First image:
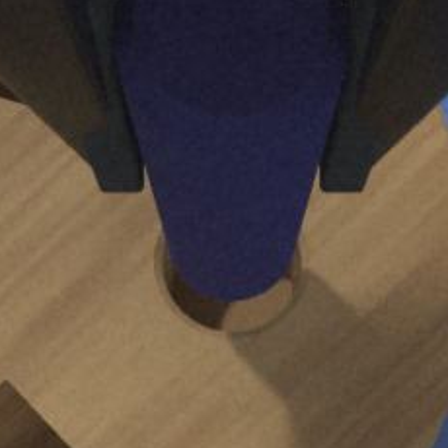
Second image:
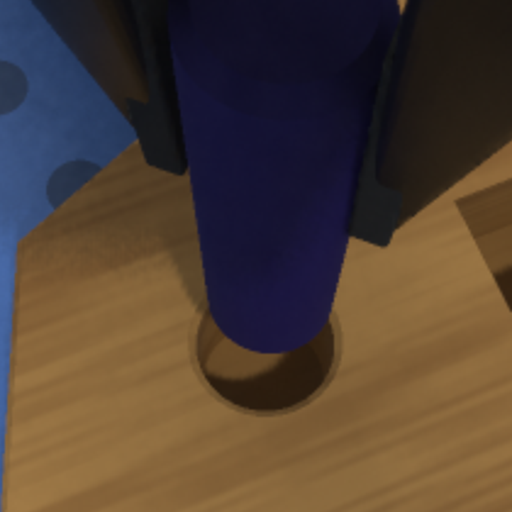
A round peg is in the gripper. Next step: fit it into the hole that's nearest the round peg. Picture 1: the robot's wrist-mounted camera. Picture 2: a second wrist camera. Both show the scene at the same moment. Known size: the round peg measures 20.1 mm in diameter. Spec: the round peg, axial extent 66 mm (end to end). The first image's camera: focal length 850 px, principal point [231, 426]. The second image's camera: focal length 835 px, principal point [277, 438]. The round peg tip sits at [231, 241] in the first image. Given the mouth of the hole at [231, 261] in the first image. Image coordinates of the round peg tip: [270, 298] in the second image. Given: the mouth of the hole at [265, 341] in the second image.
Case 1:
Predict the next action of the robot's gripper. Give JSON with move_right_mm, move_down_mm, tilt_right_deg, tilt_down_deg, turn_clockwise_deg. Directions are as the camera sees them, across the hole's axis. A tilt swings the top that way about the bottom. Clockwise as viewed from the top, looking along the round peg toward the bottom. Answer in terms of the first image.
{"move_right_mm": 0.1, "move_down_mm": -1.3, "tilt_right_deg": 0, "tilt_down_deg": 0, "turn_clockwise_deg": 0}
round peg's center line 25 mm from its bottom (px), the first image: [231, 189]
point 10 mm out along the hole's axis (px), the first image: [232, 246]
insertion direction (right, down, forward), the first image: [0.00, 0.05, 1.00]
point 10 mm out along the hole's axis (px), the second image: [266, 321]
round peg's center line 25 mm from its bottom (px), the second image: [273, 227]
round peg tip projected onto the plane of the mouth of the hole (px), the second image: [268, 335]
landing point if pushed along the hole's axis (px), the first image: [231, 268]
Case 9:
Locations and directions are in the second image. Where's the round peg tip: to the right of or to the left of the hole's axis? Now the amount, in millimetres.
0.4 mm right
